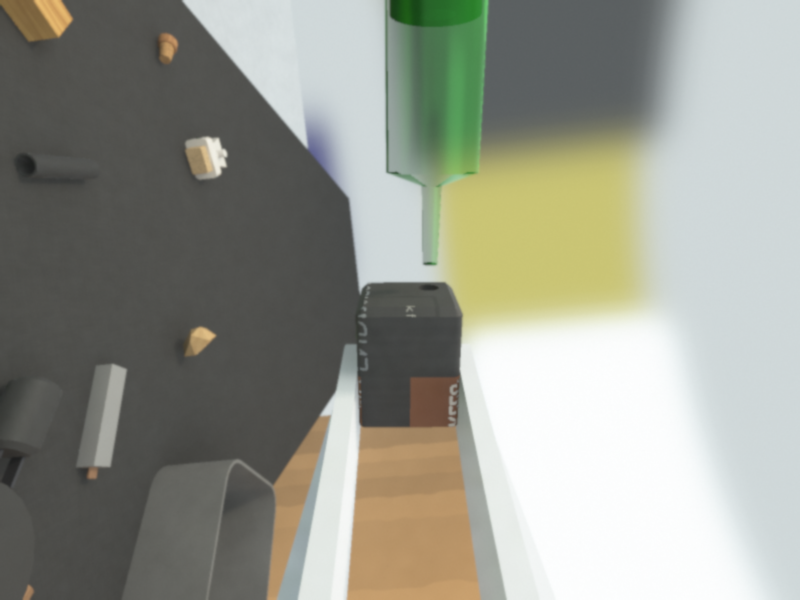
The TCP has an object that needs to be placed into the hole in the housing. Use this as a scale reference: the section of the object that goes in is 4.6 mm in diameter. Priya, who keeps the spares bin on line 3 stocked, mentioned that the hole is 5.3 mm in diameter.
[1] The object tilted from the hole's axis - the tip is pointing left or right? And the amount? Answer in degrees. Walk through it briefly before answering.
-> Tip at (429, 263)
50 mm back along its center line: (435, 29)
If it were straight, that would be at (435, 29)
The difference has a component of 0.0 px right
At about 4.82 px/mm, that's 0.0 / 4.82 = 0.0 mm
Its tail end leans asin(0.0 / 50) = 0° that way
Answer: 0°

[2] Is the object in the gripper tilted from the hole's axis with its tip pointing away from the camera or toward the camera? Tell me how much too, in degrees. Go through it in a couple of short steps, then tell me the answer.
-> Tip at (429, 263)
50 mm back along its center line: (435, 29)
If it were straight, that would be at (435, 29)
The difference has a component of 0.0 px away from the camera
At about 1.28 px/mm, that's 0.0 / 1.28 = 0.0 mm
Its tail end leans asin(0.0 / 50) = 0° that way
Answer: 0°
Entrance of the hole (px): (428, 287)
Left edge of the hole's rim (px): (417, 287)
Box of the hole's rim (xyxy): [417, 284, 438, 290]
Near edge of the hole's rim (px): (428, 290)
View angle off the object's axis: 76°
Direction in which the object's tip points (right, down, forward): [0.00, 0.95, 0.33]
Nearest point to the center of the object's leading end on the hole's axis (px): (428, 262)
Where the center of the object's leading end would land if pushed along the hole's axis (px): (429, 288)
